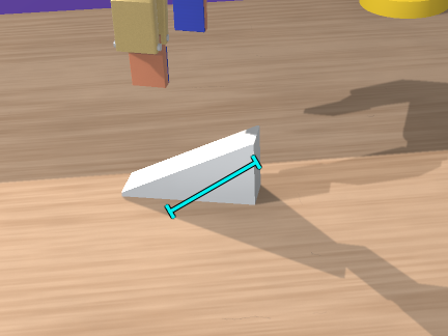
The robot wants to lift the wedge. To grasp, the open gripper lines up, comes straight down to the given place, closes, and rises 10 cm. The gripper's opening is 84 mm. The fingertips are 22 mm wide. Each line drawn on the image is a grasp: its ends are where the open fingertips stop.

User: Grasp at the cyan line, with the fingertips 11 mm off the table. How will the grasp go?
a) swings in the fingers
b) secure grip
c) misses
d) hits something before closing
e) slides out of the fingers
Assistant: b
